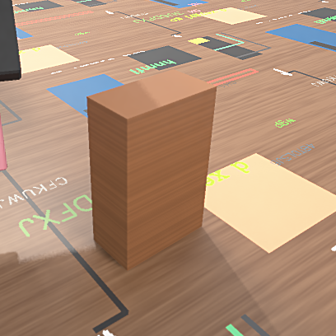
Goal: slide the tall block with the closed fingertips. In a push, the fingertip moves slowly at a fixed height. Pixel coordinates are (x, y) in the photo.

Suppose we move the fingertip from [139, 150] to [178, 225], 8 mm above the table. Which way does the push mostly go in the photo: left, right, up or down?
down

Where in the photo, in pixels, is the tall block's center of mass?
[150, 168]

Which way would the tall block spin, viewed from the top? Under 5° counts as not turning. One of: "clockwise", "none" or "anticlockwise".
clockwise
